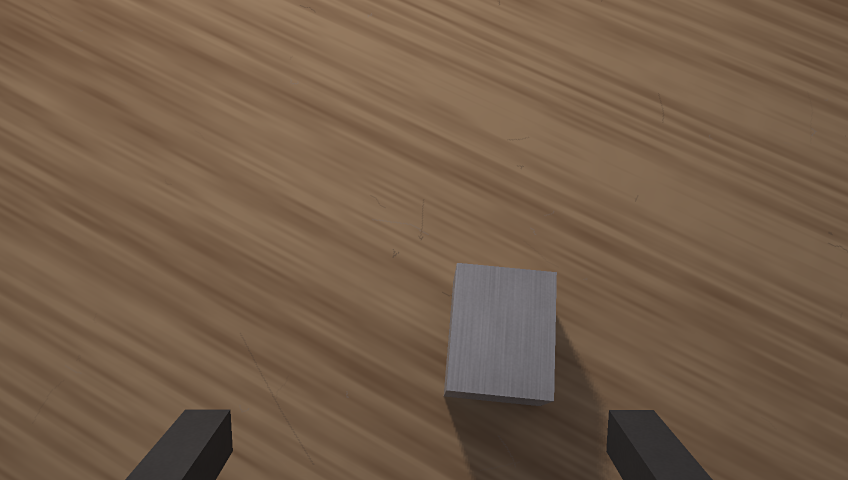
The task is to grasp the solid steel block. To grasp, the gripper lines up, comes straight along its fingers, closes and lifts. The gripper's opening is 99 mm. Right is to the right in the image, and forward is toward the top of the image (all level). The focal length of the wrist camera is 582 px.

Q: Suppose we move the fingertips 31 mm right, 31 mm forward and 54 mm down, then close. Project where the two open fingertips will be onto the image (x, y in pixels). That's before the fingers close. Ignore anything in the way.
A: (370, 345) and (636, 346)

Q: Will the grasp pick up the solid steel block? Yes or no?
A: Yes
